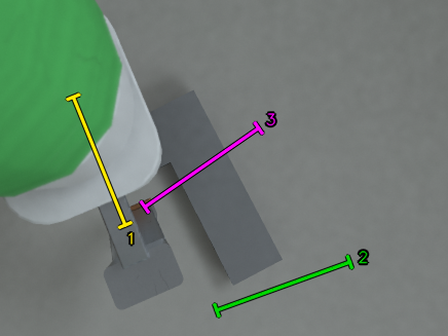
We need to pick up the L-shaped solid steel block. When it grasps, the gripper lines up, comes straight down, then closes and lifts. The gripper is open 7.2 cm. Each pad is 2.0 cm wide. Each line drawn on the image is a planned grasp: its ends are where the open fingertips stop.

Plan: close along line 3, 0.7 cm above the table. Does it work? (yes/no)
yes
